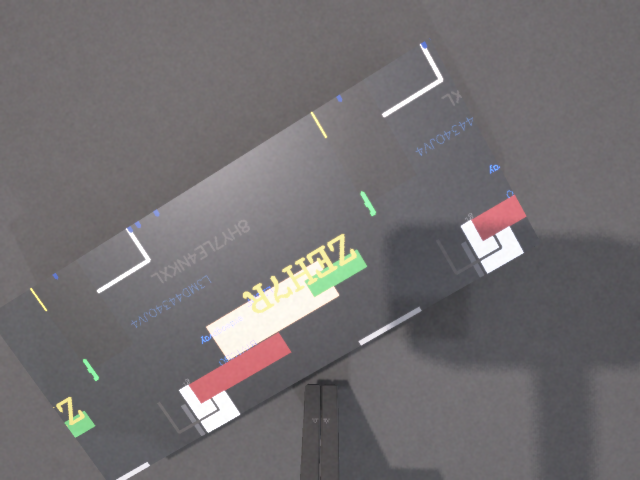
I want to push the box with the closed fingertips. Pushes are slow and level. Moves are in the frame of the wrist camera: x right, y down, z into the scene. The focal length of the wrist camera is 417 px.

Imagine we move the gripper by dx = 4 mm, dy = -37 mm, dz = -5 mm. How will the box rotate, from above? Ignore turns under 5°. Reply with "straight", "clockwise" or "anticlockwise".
anticlockwise

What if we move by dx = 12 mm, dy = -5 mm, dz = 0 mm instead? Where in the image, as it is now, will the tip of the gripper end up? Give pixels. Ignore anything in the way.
[361, 381]
